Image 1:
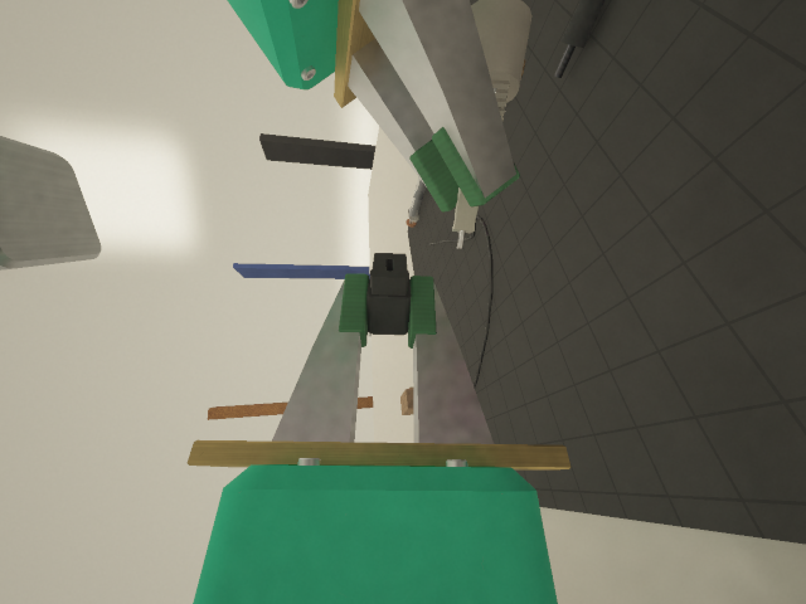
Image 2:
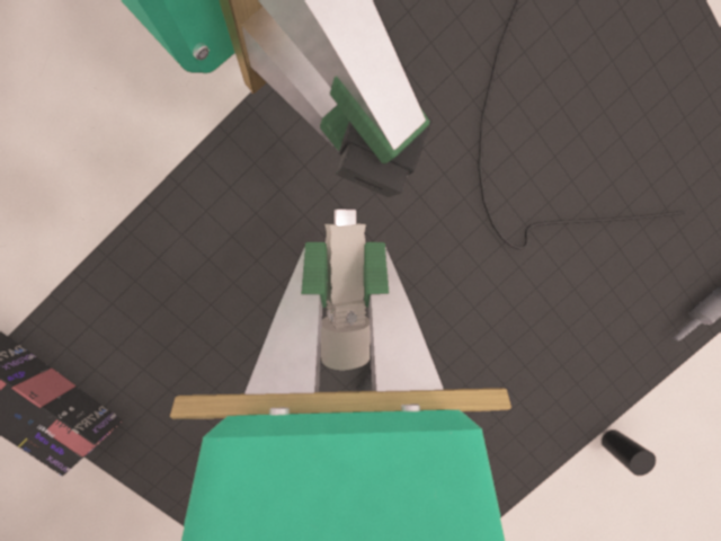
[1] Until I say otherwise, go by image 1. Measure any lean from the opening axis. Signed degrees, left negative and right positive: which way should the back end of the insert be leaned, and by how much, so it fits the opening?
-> -2°
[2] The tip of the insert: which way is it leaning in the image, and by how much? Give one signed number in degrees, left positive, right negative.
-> 2°
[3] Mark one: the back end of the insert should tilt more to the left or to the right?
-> left
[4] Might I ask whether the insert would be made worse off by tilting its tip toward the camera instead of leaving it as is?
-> Yes
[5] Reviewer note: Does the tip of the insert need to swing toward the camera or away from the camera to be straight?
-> The tip needs to swing 21° away from the camera.
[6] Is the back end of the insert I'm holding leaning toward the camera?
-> No.
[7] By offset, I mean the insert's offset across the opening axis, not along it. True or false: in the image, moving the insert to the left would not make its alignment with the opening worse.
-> True
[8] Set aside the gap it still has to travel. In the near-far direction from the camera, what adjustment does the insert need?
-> Move it nearer the camera.
